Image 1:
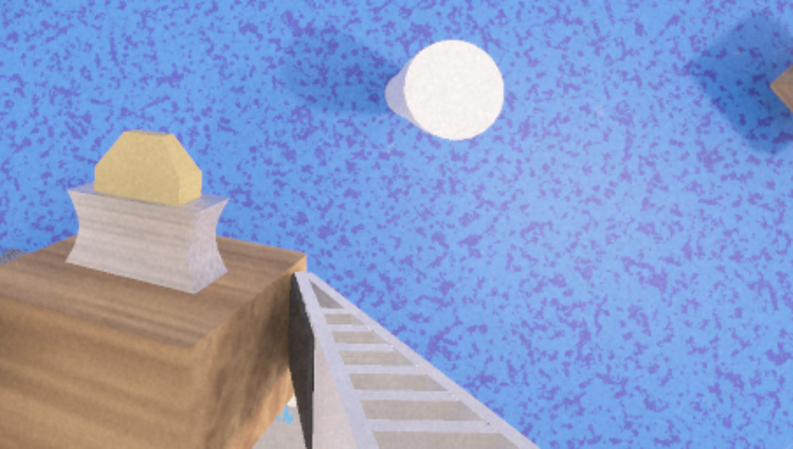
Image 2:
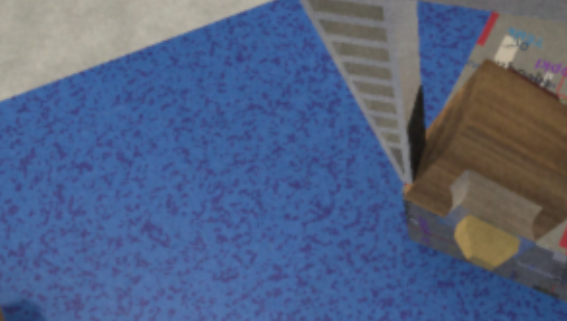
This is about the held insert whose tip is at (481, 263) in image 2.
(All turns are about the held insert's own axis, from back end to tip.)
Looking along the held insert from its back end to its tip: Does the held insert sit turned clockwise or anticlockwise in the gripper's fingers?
anticlockwise
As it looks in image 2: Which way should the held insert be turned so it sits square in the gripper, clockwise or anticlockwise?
anticlockwise
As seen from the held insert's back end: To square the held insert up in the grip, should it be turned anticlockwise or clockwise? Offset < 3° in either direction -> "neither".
clockwise
